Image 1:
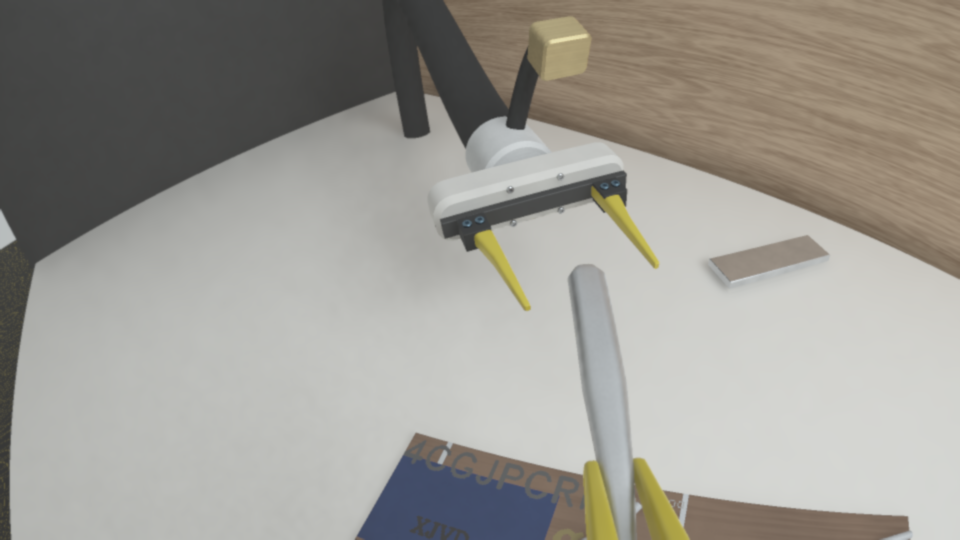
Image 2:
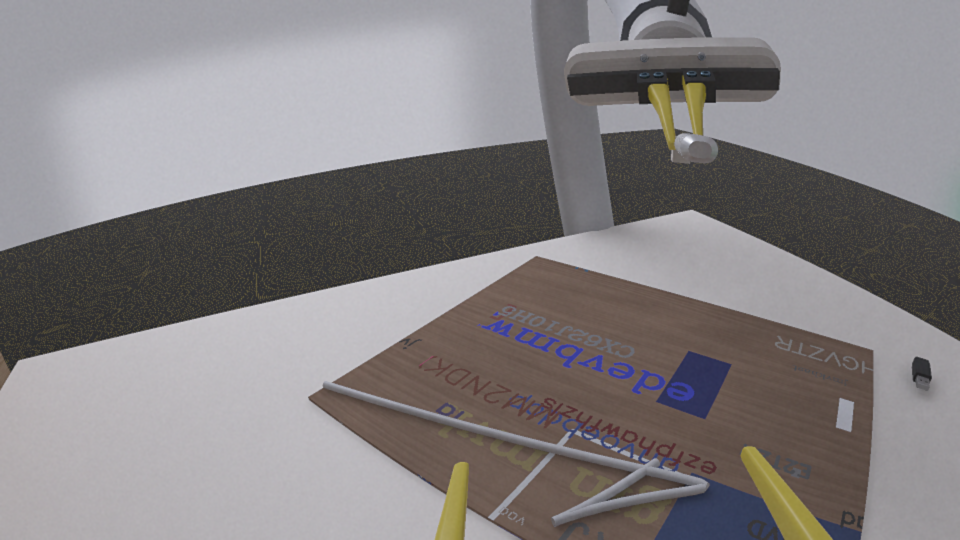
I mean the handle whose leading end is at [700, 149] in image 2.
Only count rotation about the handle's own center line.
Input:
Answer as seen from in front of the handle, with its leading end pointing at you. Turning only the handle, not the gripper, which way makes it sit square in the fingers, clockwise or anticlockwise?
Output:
anticlockwise
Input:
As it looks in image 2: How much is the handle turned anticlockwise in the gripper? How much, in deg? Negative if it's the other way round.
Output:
-6
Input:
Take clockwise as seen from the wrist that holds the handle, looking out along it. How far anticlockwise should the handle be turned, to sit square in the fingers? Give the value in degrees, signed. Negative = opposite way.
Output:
-6
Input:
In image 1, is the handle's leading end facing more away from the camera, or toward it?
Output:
away
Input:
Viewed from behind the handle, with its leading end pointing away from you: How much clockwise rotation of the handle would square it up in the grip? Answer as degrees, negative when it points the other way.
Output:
6
